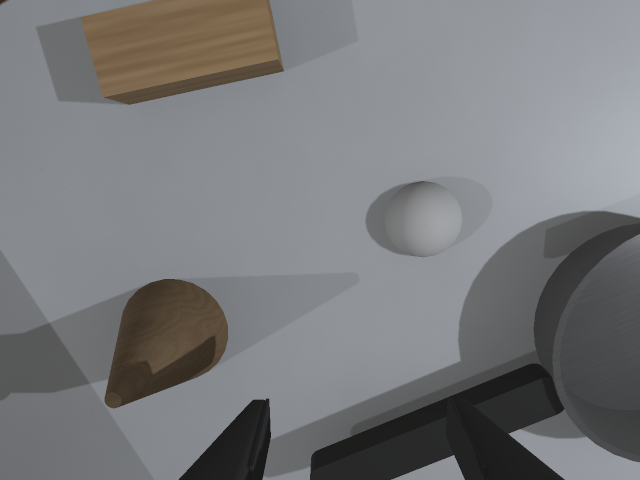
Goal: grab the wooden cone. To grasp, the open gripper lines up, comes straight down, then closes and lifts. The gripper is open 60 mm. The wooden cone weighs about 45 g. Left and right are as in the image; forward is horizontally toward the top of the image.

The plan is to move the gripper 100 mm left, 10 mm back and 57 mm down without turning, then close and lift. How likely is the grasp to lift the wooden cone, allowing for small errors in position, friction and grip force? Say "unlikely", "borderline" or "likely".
likely
